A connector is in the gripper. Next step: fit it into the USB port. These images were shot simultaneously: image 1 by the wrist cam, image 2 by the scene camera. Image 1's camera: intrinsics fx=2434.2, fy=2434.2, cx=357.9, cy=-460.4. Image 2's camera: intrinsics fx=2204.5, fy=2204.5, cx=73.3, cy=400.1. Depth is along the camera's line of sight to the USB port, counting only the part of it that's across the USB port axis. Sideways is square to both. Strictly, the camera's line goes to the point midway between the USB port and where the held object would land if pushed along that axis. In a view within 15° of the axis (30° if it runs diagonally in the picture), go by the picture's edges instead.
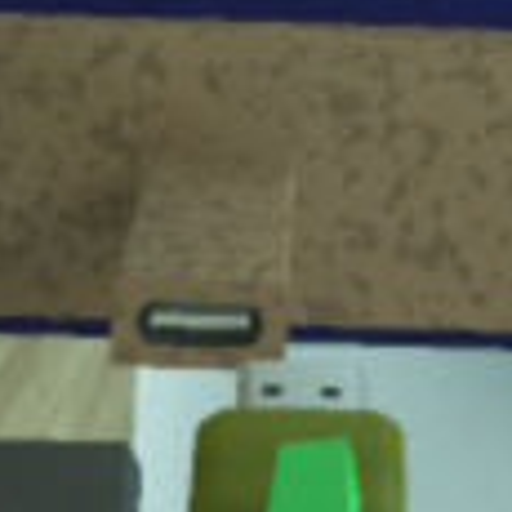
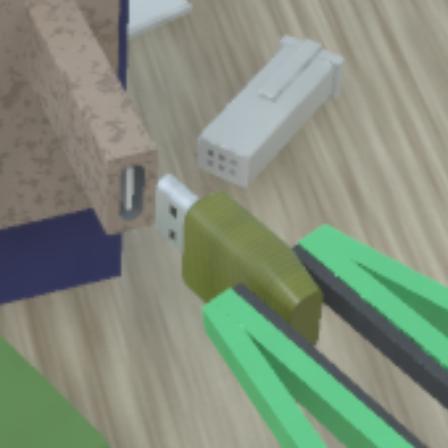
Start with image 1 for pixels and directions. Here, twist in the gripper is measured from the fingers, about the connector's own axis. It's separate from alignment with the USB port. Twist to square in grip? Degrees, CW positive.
-8°

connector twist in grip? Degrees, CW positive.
+8°

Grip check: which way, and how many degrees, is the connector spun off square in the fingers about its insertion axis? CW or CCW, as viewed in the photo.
CW 8°

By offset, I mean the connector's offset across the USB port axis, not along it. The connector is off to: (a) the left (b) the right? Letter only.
b

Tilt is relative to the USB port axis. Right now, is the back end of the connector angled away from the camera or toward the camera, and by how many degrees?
Away from the camera, 18 degrees

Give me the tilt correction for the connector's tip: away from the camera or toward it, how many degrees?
Away from the camera, 18°

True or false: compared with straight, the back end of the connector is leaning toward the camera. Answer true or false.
false
